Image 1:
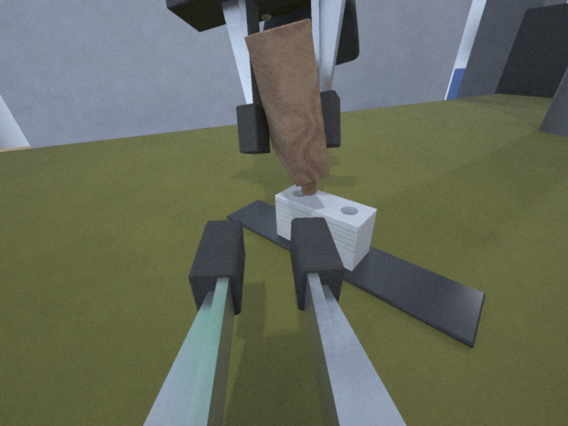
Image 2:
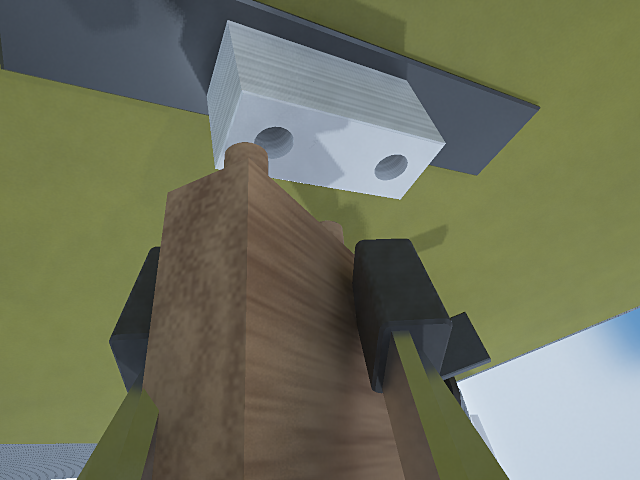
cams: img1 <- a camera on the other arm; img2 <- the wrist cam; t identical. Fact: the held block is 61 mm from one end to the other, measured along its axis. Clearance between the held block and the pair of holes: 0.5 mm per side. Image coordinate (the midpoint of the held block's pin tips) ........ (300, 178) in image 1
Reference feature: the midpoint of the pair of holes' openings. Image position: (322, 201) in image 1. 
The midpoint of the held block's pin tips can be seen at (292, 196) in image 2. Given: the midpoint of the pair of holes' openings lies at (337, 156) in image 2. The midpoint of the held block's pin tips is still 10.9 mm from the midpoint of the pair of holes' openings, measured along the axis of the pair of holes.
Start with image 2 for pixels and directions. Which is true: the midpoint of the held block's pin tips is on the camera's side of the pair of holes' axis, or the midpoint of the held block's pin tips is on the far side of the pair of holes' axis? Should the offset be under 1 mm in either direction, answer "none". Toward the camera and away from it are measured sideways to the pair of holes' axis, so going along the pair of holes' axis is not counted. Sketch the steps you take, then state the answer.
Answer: Image 2: tip at (292, 196), pair of holes at (337, 156)
Image 1: tip at (300, 178), pair of holes at (322, 201)
Let g be the gap along the axis, d the offset away from image 2's camera, and s the offset to the right in image 2
s ≈ -11.3 mm
In image 2 it looks 3.9 mm out along the axis: 0.71 g + 0.71 d + 0.06 s = 3.9
In image 1 it looks 11.1 mm out along the axis: 0.88 g - 0.48 d + 0.05 s = 11.1
Solving: g = 10.9 mm, d = -4.4 mm
So: Camera's side

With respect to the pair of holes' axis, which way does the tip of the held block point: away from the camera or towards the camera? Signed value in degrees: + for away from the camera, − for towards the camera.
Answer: -6

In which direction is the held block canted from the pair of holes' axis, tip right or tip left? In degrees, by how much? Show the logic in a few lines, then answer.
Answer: Tip at (292, 196)
30 mm back along its center line: (299, 349)
If it were straight, that would be at (328, 337)
The difference has a component of 34.1 px left
At about 6.3 px/mm, that's 34.1 / 6.3 = 5.4 mm
Its back end leans asin(5.4 / 30) = 10° that way, so its tip points right
So: Right, 10°

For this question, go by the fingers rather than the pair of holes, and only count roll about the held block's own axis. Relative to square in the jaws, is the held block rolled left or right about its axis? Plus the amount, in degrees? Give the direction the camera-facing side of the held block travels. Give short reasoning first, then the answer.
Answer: Across its tip, its midline runs from (277, 201) to (307, 190)
Square in the fingers, that would run from (274, 196) to (309, 195)
So it's rolled about 31° left
So: Left, 31°

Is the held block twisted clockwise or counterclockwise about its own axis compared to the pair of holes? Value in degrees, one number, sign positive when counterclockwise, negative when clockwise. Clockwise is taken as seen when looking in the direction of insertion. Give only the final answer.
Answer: -36

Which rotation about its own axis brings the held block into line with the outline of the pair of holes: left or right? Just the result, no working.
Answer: Left
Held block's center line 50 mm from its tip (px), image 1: (277, 64)
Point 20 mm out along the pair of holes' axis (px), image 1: (325, 163)
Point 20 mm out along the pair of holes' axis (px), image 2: (363, 226)
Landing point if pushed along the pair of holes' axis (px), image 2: (282, 158)
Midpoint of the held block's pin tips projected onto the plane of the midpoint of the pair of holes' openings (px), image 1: (300, 197)
